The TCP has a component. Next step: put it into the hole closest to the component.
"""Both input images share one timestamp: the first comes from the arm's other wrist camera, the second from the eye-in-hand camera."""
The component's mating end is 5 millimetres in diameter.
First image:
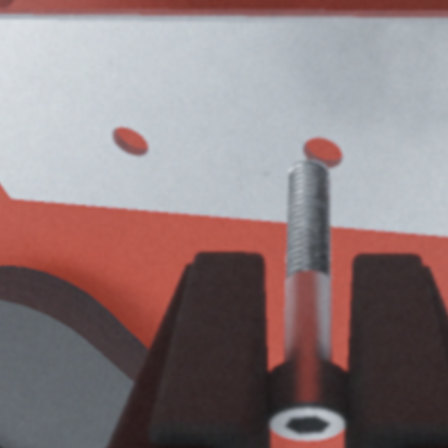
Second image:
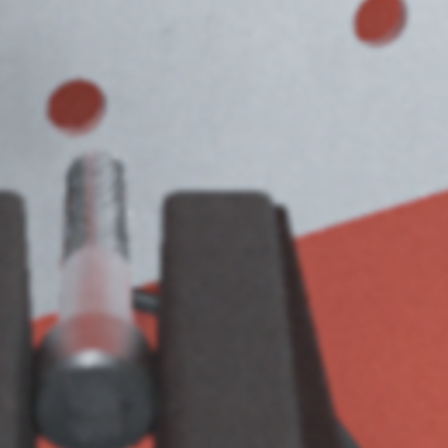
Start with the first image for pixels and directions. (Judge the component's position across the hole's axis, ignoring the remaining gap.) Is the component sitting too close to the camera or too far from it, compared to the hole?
Too close
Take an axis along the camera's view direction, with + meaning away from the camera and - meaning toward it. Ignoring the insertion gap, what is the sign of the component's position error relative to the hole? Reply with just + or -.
-
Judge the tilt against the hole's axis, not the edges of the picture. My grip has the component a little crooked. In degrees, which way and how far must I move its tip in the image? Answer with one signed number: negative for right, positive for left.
-14.4°
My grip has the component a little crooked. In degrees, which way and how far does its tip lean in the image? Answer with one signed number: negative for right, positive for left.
14.4°
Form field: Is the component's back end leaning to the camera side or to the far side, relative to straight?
The back end leans 4.3° to the camera side.
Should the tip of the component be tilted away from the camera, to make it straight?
No
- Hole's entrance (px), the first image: (322, 153)
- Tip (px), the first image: (309, 173)
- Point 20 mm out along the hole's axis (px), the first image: (276, 278)
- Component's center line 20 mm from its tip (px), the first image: (308, 318)
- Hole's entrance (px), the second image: (76, 108)
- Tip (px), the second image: (96, 176)
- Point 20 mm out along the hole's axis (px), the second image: (146, 213)
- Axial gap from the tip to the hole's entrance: 7 mm
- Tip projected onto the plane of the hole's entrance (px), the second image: (75, 143)
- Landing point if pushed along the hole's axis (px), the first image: (324, 134)
